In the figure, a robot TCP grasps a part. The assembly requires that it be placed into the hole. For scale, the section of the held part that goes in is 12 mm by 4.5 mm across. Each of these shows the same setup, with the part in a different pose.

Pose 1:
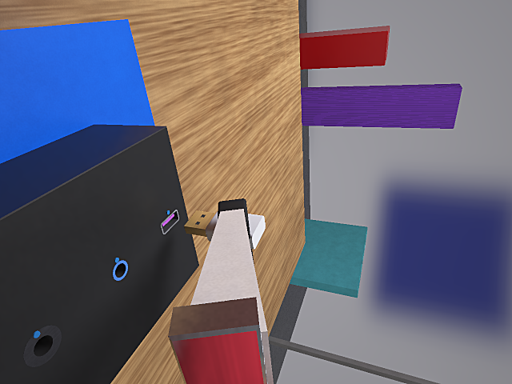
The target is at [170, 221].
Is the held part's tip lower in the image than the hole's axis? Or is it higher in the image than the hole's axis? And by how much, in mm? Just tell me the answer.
Higher, 1.6 mm
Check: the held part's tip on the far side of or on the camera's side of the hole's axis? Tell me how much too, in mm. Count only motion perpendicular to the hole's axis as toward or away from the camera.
Camera's side, 0.3 mm
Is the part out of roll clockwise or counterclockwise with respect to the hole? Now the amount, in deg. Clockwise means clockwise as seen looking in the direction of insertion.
Counterclockwise, 6 degrees
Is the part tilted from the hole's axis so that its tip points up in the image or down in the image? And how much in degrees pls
0 degrees
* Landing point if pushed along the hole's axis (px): [170, 218]

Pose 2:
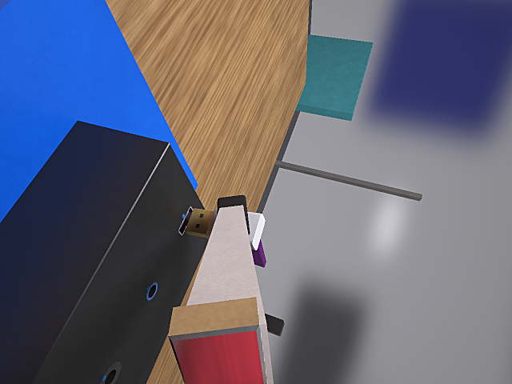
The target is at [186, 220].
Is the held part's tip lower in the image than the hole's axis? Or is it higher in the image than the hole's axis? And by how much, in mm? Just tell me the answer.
Higher, 0.4 mm
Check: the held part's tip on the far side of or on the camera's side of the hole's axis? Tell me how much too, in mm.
Camera's side, 2.8 mm
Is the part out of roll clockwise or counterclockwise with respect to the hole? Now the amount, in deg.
Clockwise, 1 degree
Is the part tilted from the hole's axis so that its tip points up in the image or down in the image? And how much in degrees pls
Down, 7 degrees
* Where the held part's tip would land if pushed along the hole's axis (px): [184, 219]

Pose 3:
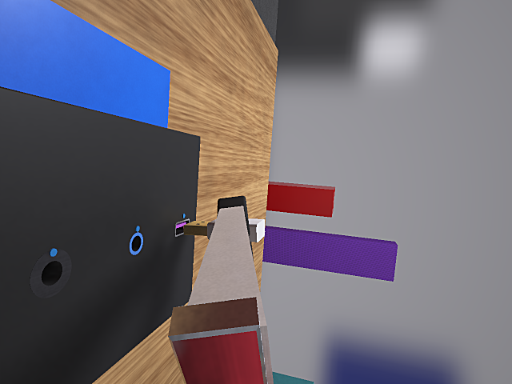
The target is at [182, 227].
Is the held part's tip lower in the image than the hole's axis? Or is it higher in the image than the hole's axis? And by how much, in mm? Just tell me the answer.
Higher, 0.3 mm
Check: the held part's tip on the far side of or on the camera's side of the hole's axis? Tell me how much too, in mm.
Far side, 1.6 mm
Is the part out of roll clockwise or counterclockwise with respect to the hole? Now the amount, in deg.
Counterclockwise, 1 degree
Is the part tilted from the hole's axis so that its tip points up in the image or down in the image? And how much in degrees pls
Down, 5 degrees
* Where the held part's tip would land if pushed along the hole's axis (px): [184, 226]

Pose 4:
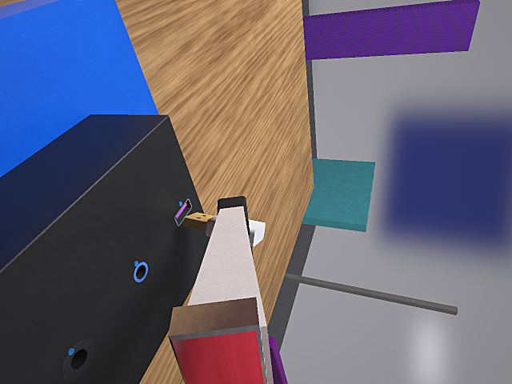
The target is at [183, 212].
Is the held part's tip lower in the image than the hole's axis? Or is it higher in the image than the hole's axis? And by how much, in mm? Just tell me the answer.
Lower, 2.7 mm
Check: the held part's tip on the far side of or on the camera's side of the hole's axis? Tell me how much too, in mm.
Camera's side, 0.4 mm
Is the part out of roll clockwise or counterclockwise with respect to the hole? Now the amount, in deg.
Clockwise, 34 degrees
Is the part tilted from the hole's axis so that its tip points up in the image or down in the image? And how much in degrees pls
Up, 4 degrees
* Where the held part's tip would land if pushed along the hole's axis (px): [182, 217]

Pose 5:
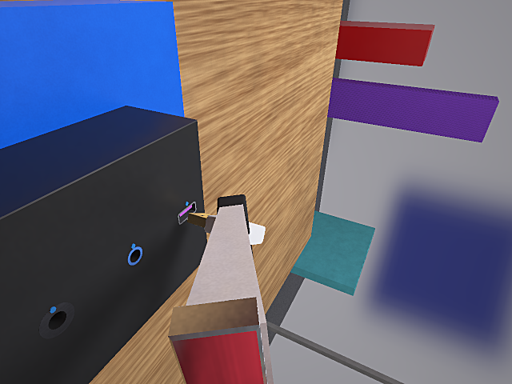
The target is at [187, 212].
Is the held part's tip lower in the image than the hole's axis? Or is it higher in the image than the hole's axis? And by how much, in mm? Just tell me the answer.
Lower, 0.8 mm
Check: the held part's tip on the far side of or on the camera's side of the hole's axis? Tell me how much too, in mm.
Camera's side, 1.5 mm
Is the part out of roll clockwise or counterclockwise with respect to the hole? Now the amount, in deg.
Clockwise, 31 degrees
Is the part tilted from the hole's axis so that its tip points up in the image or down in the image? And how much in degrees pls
Down, 2 degrees
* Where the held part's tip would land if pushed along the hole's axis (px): [185, 213]

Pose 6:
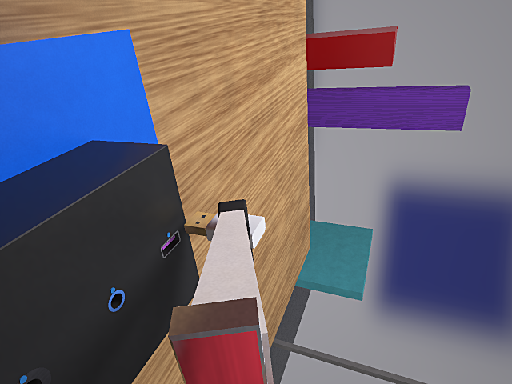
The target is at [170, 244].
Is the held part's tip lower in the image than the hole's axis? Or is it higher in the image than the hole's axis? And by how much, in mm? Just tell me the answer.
Higher, 11.8 mm
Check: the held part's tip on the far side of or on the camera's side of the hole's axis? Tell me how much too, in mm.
Far side, 4.3 mm
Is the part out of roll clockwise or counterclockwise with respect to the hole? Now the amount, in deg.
0 degrees
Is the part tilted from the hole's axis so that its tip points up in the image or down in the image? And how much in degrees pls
Down, 1 degree
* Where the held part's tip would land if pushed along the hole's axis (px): [181, 220]

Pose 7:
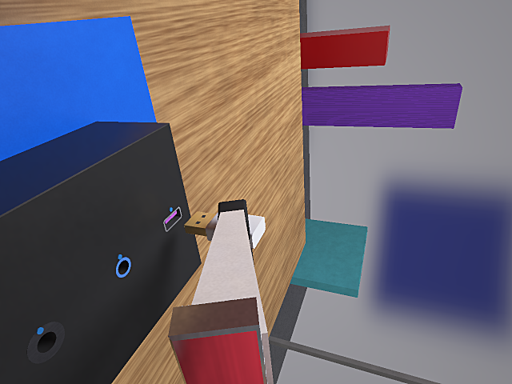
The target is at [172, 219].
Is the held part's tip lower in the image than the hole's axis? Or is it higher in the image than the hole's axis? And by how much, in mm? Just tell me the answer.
0.0 mm
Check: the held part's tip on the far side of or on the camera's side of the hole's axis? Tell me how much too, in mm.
0.0 mm
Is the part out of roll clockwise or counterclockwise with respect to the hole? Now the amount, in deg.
0 degrees
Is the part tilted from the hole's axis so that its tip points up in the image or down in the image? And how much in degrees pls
0 degrees
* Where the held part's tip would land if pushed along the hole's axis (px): [172, 219]

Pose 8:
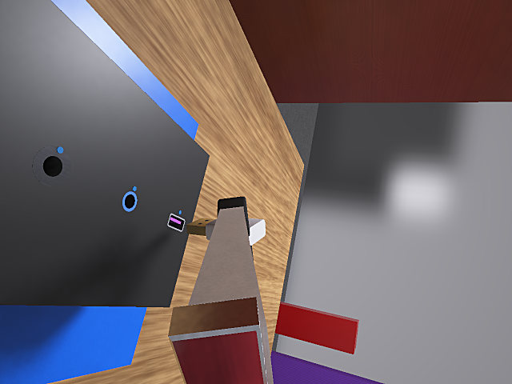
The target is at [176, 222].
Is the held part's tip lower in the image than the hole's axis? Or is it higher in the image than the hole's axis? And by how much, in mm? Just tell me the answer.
0.0 mm
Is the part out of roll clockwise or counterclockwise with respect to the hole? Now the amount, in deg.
Counterclockwise, 31 degrees
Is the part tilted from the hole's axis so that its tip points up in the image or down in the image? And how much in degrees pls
Down, 3 degrees
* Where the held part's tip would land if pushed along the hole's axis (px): [176, 222]
